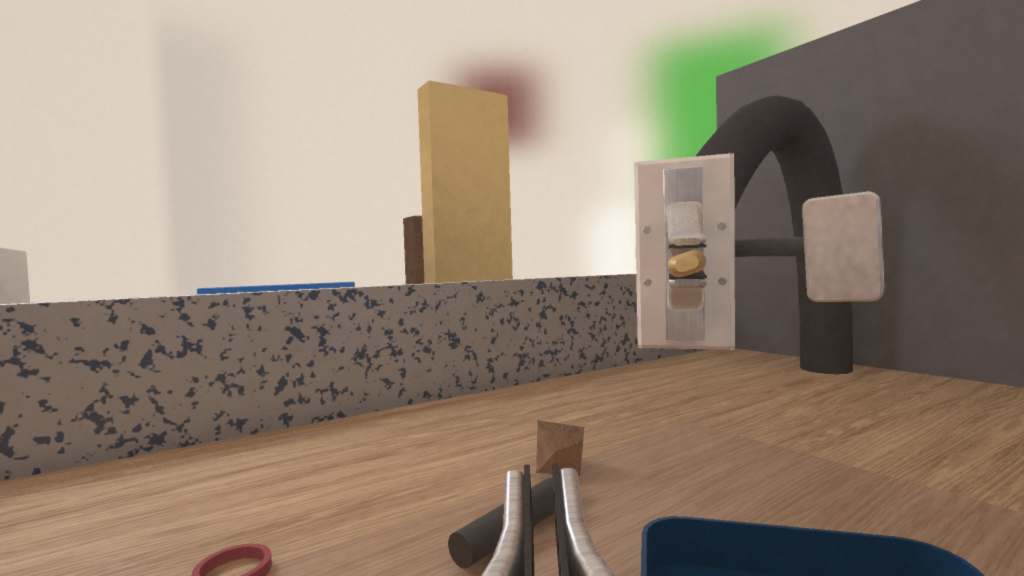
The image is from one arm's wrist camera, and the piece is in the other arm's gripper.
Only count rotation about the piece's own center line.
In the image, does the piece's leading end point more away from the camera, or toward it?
toward

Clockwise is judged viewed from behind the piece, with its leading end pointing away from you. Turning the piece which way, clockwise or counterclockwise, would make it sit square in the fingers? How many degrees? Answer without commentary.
counterclockwise, 17.3°

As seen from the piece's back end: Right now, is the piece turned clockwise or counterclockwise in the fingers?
clockwise
